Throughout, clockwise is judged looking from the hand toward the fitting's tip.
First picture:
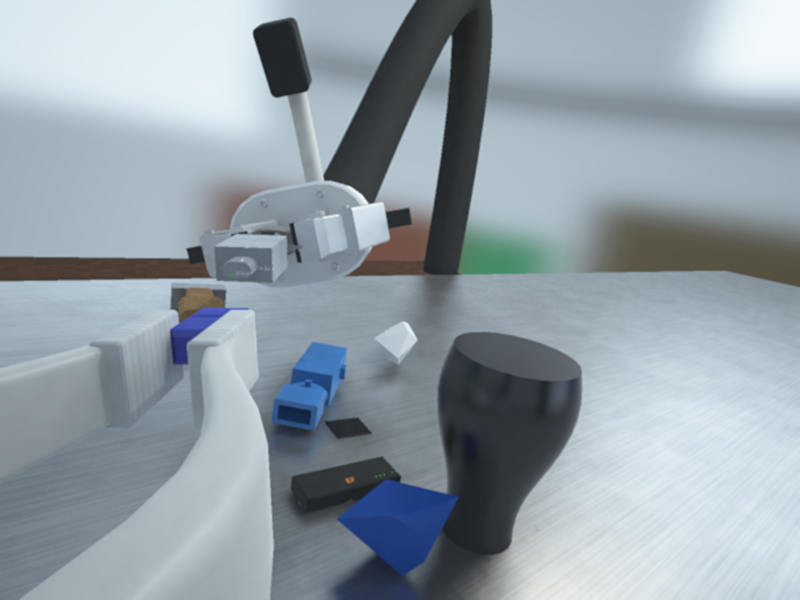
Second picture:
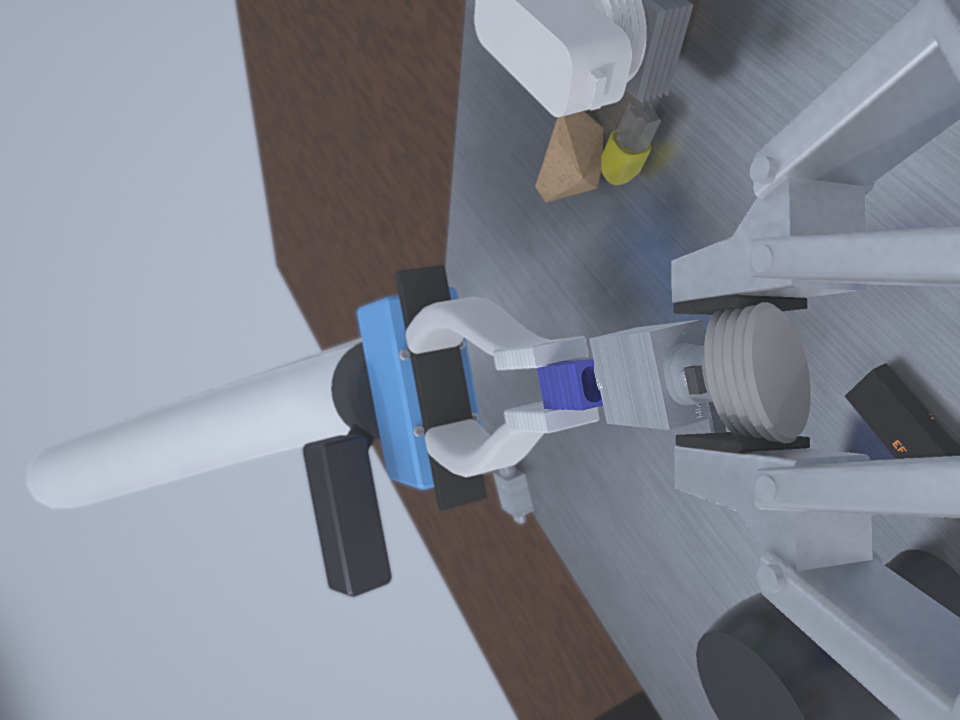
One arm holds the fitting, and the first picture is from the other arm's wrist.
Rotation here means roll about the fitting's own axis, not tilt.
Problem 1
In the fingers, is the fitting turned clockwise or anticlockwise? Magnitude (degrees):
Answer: 12.3° anticlockwise

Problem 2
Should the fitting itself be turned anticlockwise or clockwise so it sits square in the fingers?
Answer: clockwise
